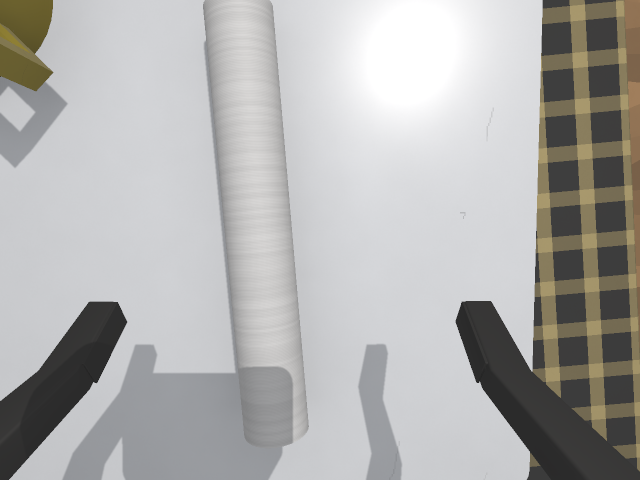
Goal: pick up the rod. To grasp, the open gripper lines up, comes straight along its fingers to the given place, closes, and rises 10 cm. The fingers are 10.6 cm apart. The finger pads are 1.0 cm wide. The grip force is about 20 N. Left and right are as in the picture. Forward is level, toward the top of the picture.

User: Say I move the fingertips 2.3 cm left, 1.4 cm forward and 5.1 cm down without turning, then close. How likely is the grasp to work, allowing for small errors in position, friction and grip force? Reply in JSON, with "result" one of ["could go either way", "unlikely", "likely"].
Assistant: {"result": "could go either way"}

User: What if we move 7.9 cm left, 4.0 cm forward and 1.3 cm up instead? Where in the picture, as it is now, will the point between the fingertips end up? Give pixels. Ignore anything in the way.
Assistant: (0, 180)

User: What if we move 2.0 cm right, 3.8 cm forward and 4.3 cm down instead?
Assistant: (344, 197)
